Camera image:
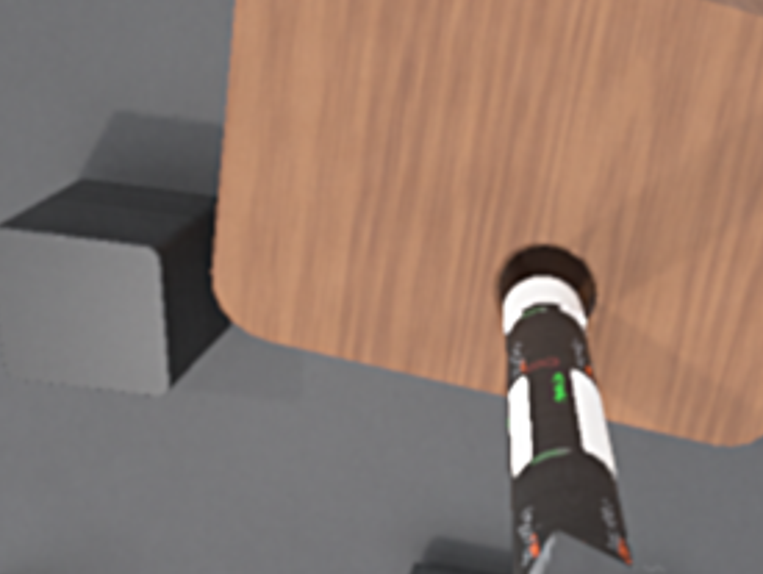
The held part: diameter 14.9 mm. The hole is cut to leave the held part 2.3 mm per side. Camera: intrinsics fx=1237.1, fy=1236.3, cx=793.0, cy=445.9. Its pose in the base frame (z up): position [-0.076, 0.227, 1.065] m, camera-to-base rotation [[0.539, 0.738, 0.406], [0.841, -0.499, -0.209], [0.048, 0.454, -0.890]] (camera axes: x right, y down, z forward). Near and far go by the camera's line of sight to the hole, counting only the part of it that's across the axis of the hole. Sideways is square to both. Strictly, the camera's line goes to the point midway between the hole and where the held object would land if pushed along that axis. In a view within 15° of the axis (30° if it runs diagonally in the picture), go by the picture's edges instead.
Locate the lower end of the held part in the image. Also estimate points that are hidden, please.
(543, 312)
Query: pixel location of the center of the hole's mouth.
(547, 293)
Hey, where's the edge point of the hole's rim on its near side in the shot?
(563, 249)
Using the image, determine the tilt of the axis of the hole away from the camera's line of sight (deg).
22°
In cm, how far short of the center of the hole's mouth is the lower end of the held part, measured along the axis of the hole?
0.39 cm
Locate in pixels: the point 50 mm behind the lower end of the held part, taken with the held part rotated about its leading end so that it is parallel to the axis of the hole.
(502, 423)
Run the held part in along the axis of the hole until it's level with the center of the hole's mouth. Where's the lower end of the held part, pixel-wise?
(545, 305)
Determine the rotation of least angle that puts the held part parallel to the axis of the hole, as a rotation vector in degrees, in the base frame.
[9, -4, 0]
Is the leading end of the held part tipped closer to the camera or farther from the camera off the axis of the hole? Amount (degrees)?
Farther, 5°
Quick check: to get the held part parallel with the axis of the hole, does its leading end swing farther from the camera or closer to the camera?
Closer
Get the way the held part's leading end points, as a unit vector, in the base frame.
[-0.07, -0.16, -0.99]
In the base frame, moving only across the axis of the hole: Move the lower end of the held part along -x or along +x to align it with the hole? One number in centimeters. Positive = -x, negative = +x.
0.19
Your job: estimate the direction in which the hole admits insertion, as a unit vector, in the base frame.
[0.00, 0.00, -1.00]
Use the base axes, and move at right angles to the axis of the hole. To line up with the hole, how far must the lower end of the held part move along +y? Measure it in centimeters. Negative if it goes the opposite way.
0.19
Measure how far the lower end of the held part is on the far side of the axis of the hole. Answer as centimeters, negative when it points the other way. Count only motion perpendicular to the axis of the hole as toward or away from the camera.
0.27
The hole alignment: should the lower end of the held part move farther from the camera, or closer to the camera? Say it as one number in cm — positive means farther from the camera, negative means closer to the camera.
-0.27
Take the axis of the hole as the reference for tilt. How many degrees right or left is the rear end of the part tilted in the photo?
8° right.
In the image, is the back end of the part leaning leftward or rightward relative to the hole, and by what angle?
Rightward, 8°
